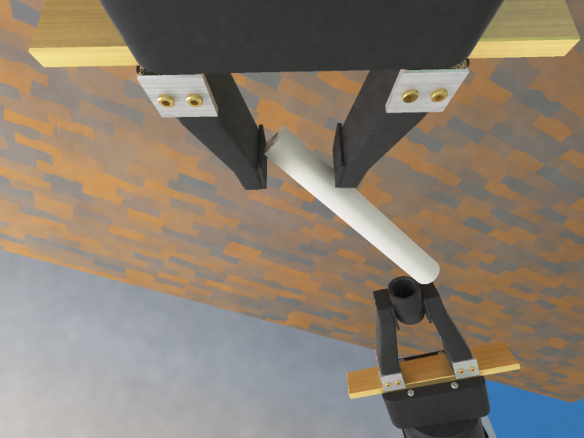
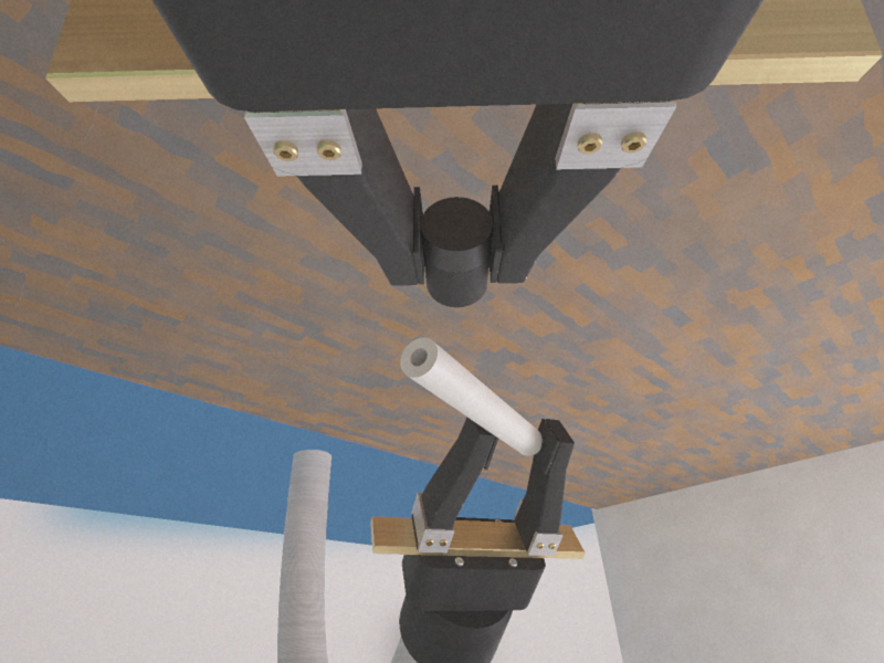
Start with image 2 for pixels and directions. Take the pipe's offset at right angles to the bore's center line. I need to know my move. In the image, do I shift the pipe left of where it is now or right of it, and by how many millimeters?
Right of it, 15.9 mm
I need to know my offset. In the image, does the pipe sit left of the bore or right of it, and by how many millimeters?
Left of it, 15.9 mm
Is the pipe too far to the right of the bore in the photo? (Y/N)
N
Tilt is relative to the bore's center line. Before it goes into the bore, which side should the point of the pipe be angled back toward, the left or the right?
It should be angled back toward the right.
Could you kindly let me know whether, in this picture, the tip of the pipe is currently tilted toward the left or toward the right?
The tip is tilted toward the left.
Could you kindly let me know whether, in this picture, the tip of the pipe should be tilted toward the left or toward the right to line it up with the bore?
The tip should be tilted toward the right.
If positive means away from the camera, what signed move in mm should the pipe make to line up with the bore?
+14.4 mm
